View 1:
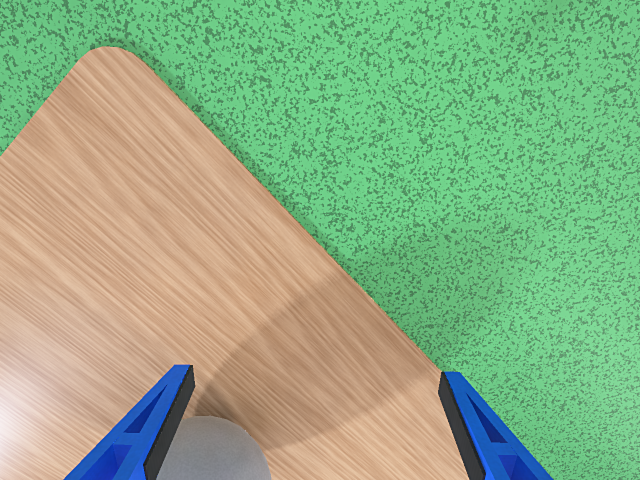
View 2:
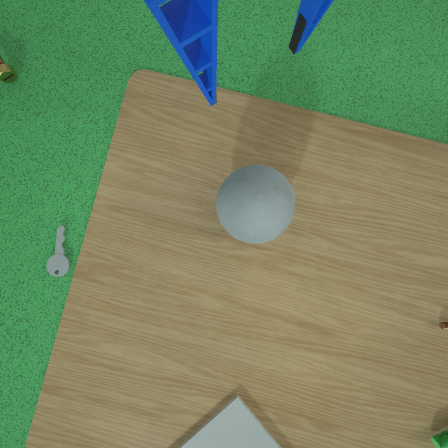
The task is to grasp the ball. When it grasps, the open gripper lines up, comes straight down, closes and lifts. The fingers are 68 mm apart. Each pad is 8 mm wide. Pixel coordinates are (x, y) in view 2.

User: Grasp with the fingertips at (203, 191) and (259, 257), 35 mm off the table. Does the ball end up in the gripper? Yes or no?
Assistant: No
